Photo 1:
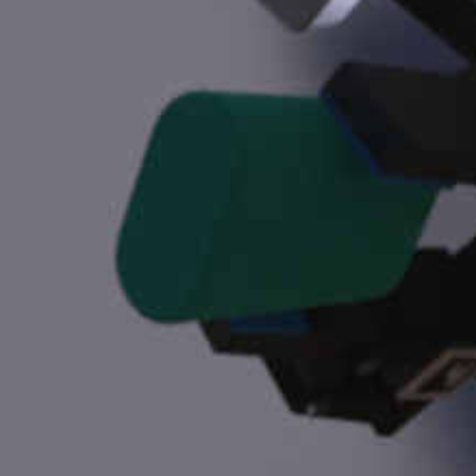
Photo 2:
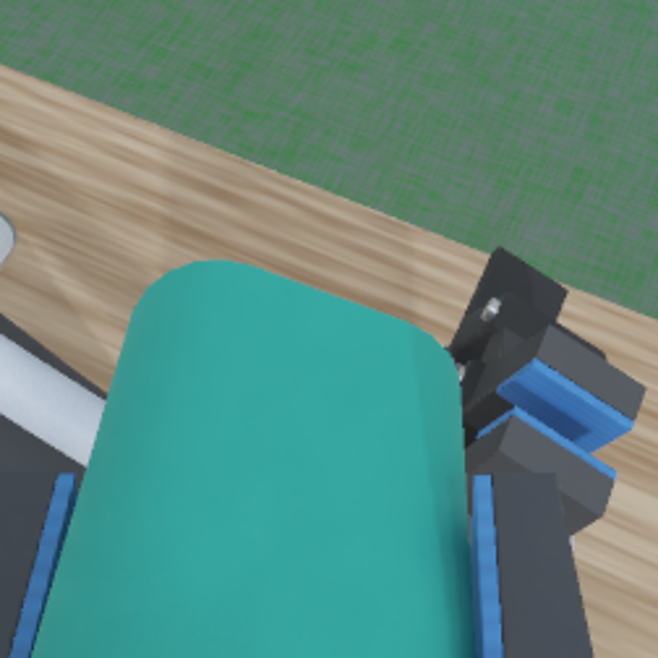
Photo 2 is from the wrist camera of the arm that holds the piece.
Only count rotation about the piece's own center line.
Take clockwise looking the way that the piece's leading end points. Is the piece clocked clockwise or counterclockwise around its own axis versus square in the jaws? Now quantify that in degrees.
clockwise, 22 deg

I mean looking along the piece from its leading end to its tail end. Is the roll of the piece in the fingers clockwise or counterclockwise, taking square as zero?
counterclockwise

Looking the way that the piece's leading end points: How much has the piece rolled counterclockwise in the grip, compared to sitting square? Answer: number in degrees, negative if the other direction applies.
-22

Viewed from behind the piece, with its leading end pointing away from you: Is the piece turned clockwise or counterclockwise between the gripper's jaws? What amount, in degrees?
clockwise, 22 deg
